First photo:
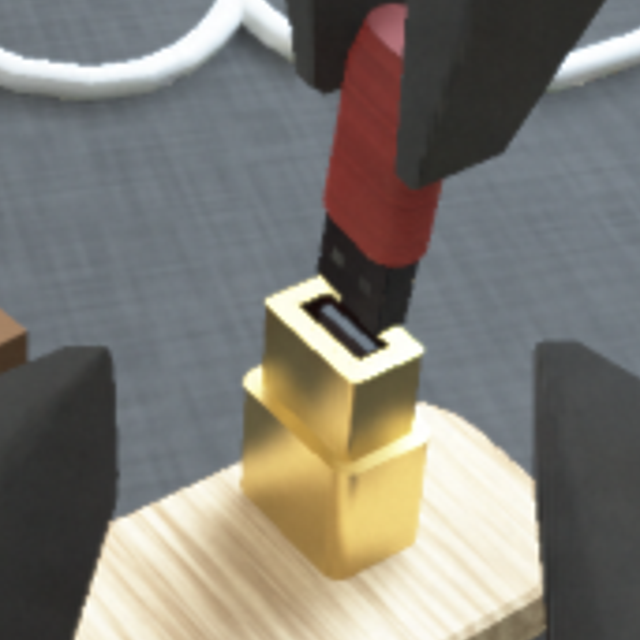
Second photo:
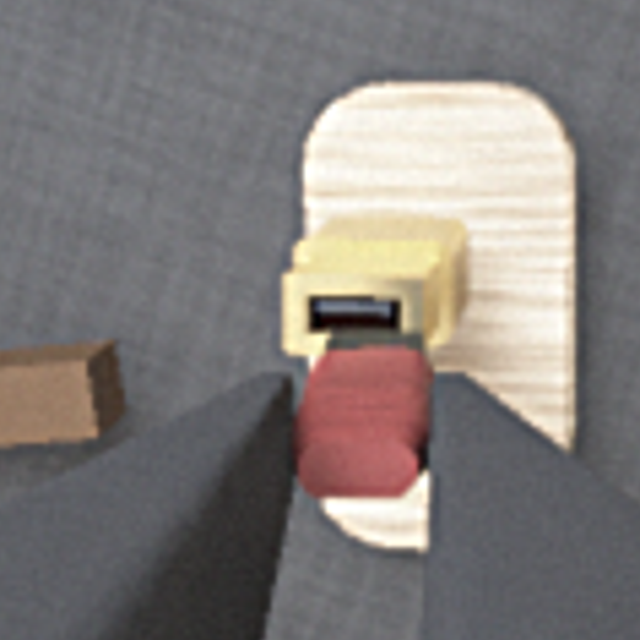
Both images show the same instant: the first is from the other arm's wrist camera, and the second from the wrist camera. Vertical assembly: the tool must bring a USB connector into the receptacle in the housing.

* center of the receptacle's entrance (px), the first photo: [343, 325]
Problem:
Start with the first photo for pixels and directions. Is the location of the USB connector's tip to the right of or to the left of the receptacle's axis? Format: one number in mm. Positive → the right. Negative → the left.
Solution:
1.7
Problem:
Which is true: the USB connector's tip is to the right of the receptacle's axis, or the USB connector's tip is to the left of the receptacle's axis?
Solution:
right
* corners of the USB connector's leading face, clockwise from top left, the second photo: [328, 330], [425, 330], [426, 365], [329, 366]
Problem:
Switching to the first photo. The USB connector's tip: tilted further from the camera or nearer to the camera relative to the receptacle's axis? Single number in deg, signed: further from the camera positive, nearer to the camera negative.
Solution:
7
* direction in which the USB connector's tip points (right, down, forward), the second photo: [-0.01, -0.20, 0.98]
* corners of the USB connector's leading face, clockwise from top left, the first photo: [314, 272], [345, 259], [406, 324], [375, 339]
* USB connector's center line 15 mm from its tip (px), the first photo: [378, 207]
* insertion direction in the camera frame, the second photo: [0.13, -0.18, 0.98]
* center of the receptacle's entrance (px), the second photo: [353, 315]
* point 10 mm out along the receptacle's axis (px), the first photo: [348, 260]
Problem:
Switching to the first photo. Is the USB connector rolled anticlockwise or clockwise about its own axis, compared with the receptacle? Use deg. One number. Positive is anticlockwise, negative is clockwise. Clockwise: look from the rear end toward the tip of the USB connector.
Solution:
0
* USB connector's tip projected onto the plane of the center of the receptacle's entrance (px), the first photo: [355, 353]
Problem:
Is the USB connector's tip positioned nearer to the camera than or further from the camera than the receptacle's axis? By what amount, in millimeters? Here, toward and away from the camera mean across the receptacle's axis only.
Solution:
4.9 mm nearer
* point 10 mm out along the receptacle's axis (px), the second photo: [336, 335]
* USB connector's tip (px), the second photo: [377, 348]
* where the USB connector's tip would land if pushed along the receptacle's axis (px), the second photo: [390, 330]
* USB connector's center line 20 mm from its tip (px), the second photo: [368, 402]
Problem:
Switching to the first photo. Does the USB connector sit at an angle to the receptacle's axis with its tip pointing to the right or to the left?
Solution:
left
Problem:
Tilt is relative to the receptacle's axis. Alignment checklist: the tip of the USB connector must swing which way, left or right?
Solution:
right
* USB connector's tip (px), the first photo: [359, 298]
